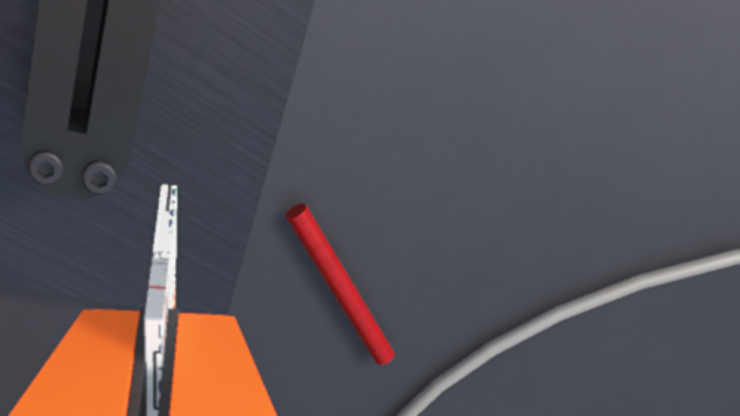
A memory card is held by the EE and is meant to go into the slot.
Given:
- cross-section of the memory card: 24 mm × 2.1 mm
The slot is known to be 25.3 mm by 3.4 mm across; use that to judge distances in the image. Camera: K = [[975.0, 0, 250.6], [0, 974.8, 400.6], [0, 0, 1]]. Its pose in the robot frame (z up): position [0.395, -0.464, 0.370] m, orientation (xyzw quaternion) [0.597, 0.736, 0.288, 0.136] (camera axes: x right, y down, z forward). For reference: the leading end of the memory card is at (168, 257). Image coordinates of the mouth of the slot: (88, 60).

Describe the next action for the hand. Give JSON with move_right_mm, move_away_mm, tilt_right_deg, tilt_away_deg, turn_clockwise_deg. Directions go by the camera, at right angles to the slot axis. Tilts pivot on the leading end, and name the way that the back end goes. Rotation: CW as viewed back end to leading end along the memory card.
{"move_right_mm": -9.1, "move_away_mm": -18.2, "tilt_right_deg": 8, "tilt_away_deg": -4, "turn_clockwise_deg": 11}
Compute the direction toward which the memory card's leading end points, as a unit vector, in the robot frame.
[-0.11, 0.11, -0.99]
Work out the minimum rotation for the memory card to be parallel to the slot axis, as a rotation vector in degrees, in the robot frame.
[-6, -6, 0]
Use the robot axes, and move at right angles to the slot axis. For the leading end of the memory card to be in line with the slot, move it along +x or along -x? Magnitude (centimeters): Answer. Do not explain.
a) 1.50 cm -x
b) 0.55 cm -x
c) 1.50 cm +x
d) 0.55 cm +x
a
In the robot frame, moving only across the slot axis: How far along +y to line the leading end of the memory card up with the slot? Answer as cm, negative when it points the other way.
-1.38
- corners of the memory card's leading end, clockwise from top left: (161, 184), (176, 184), (174, 323), (161, 322)
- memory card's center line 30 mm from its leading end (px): (155, 387)
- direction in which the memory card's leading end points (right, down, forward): [-0.01, -0.65, 0.76]
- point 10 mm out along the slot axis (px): (89, 79)
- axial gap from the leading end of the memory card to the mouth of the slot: 3.72 cm
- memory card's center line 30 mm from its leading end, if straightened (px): (187, 371)
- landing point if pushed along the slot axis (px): (152, 159)
